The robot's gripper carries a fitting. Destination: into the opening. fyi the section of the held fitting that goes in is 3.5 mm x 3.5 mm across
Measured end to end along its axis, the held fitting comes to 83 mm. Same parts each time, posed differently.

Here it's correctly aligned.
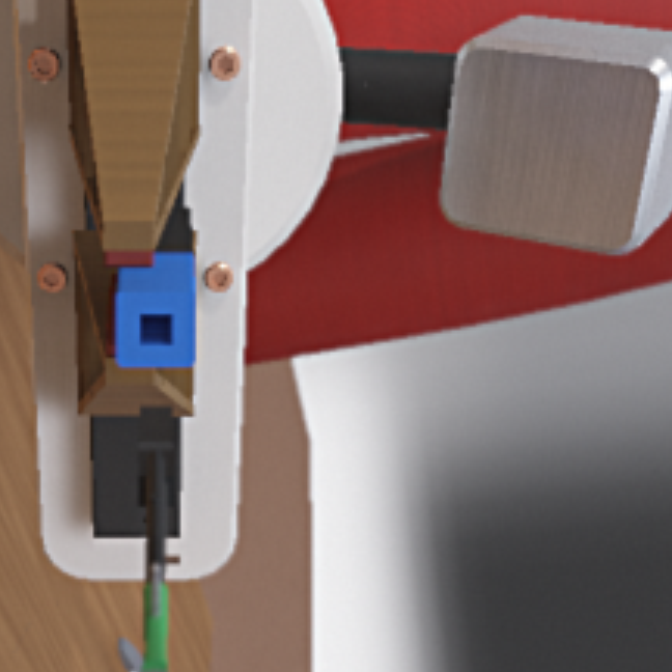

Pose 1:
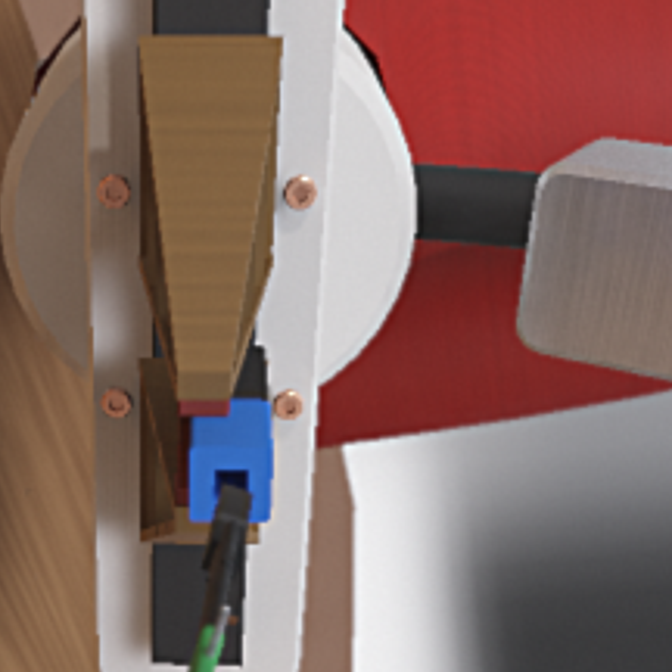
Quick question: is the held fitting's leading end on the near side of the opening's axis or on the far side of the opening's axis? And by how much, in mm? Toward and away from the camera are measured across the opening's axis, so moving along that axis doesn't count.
near side, 2.4 mm
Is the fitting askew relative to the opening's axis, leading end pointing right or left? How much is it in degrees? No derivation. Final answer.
right, 4 degrees
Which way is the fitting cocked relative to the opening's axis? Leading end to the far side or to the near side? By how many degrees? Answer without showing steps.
far side, 6 degrees
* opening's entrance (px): x=231, y=485
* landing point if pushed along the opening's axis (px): x=232, y=465

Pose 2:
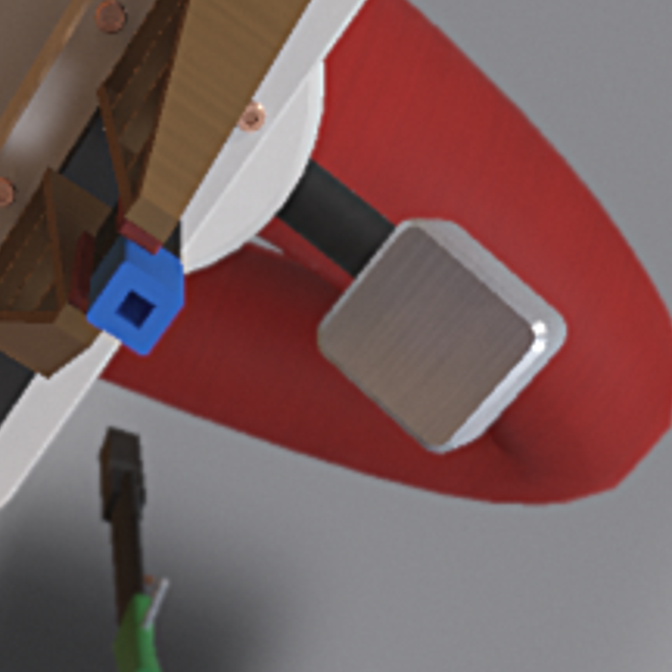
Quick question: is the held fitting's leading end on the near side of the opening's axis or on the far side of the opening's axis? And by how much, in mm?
near side, 0.1 mm
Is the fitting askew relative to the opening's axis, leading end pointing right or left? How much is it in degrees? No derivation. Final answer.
left, 3 degrees
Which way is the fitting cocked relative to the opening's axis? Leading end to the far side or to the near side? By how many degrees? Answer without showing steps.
far side, 2 degrees
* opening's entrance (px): x=135, y=309
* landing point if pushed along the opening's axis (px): x=126, y=308

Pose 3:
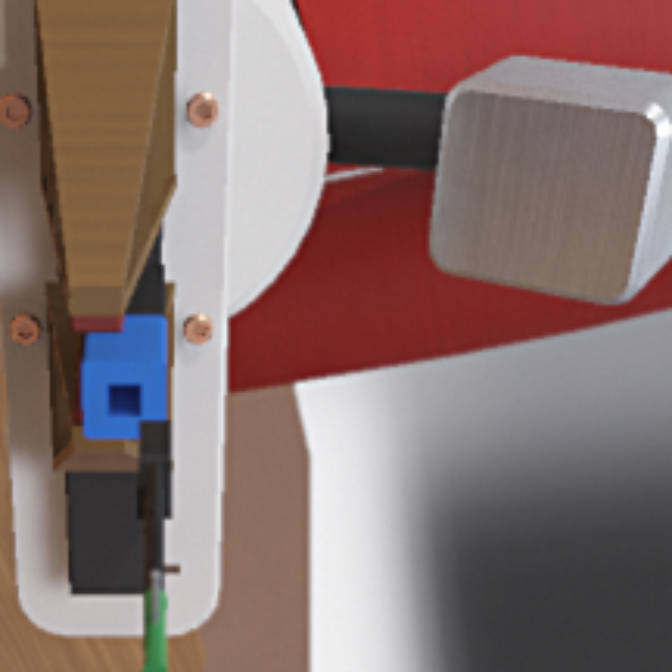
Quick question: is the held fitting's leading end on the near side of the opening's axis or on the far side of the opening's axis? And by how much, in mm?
near side, 1.6 mm
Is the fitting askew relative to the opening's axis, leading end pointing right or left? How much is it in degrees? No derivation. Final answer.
0 degrees
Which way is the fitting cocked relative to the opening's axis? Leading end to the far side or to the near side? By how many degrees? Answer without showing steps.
far side, 1 degree
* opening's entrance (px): x=124, y=400
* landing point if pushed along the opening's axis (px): x=155, y=388

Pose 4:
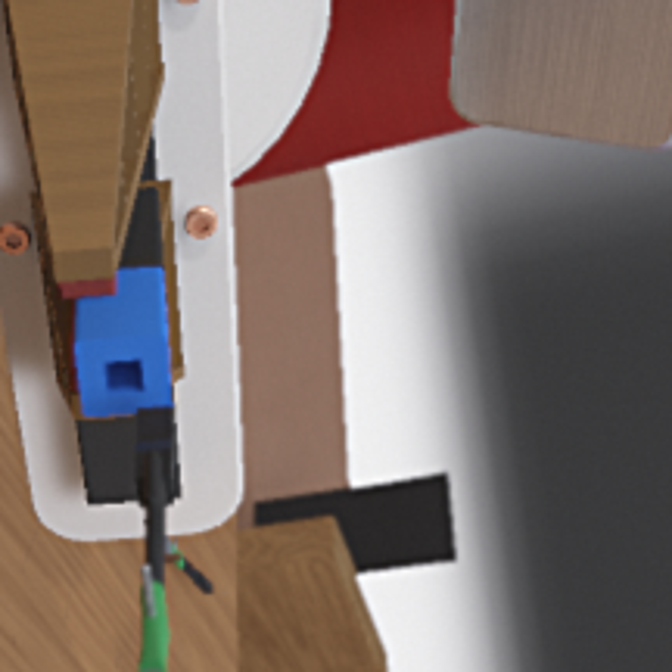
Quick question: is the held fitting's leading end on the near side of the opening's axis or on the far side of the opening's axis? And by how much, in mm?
far side, 4.7 mm
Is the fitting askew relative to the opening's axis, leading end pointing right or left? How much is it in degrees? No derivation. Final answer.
right, 1 degree
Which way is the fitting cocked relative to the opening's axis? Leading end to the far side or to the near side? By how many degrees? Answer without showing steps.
far side, 10 degrees
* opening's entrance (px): x=124, y=377
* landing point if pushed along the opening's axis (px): x=155, y=412
